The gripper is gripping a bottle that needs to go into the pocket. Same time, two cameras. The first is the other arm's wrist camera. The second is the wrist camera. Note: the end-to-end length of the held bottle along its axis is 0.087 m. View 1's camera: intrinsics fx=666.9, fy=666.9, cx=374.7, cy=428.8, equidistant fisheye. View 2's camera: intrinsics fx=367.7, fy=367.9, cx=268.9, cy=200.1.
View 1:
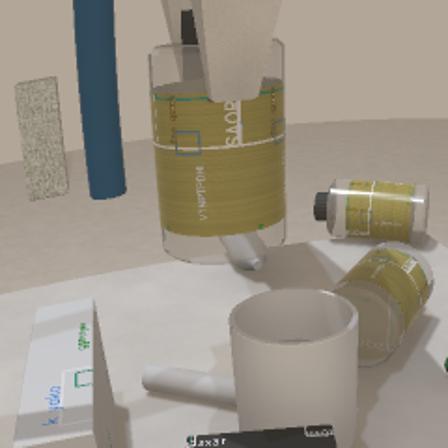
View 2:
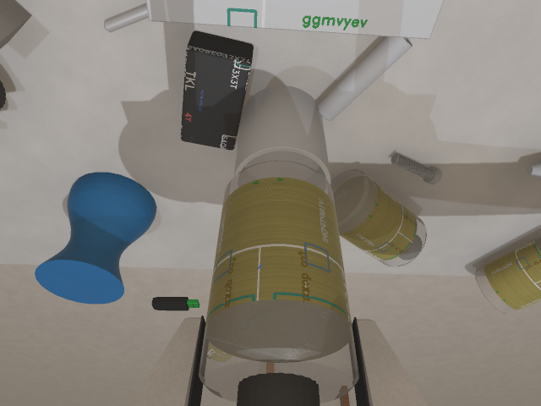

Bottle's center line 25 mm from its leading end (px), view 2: (278, 246)
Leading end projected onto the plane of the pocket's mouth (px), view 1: (231, 327)
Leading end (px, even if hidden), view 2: (278, 198)
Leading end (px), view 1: (225, 243)
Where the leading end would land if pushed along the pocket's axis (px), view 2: (278, 146)
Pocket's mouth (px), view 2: (281, 185)
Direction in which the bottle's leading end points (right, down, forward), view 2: [0.02, -0.73, 0.69]
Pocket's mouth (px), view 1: (293, 314)
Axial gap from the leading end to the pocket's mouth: 35.7 mm
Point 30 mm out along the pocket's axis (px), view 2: (282, 228)
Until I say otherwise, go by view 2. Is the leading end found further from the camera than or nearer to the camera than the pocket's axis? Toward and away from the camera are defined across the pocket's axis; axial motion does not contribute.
Nearer
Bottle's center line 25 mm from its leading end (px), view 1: (221, 179)
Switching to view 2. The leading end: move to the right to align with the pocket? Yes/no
Yes
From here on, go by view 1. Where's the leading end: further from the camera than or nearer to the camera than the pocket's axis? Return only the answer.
Nearer
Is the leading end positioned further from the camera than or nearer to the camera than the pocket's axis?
Nearer
